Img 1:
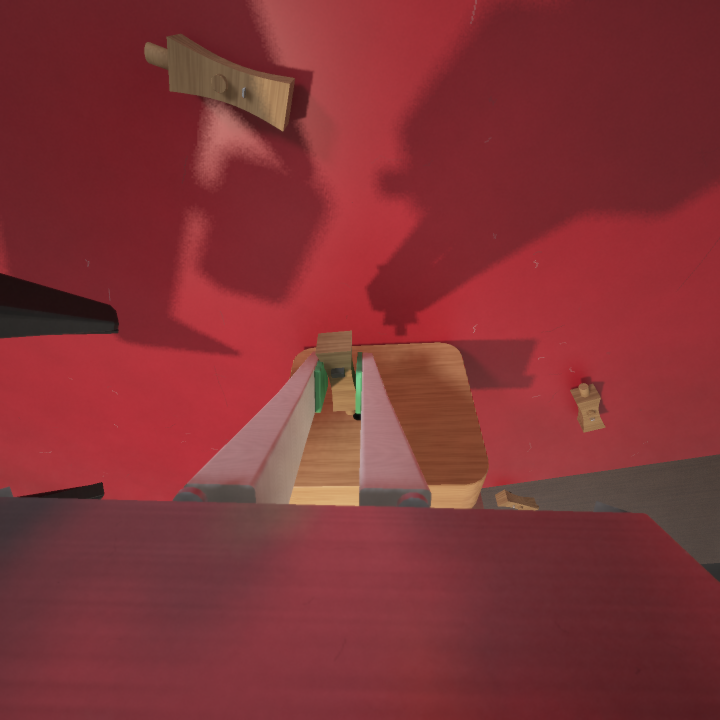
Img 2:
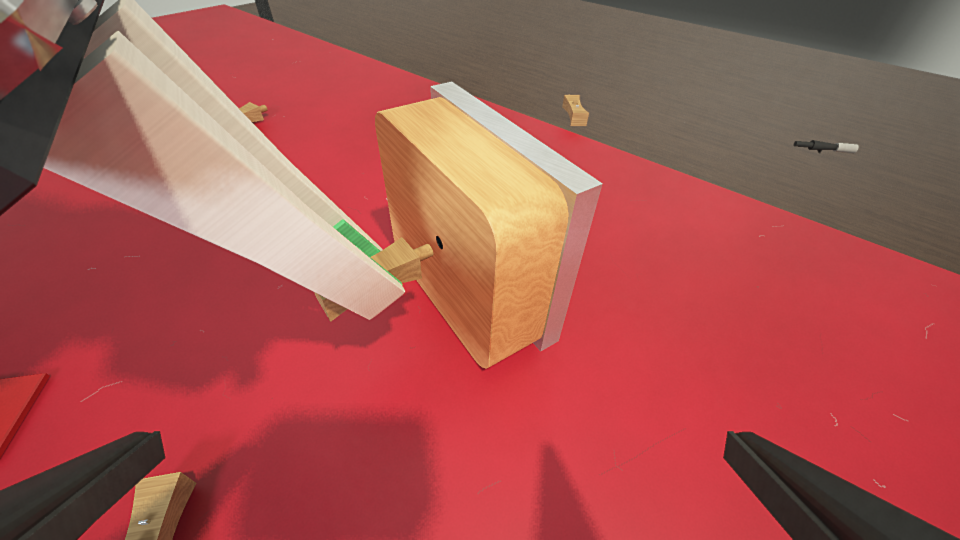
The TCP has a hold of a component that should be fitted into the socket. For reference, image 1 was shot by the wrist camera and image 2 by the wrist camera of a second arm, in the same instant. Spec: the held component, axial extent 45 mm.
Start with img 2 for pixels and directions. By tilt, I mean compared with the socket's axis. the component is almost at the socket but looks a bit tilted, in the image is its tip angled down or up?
its tip is angled up.
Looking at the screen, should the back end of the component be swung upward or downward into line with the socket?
upward
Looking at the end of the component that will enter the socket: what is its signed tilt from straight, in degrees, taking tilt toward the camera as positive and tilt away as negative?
-2°
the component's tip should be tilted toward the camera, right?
yes
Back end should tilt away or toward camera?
away
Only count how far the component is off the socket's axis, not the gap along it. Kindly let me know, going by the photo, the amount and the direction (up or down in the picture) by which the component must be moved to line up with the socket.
Up, 1.3 mm
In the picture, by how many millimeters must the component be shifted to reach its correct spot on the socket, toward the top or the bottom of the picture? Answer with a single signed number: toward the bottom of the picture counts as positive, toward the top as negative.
-1.3 mm
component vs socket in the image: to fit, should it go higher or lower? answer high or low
high
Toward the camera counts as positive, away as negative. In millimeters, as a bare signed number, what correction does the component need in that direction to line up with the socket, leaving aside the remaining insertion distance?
-3.5
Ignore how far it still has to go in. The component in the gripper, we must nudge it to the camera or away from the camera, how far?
Away from the camera, 3.5 mm.
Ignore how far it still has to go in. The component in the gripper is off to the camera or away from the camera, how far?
To the camera, 3.5 mm.
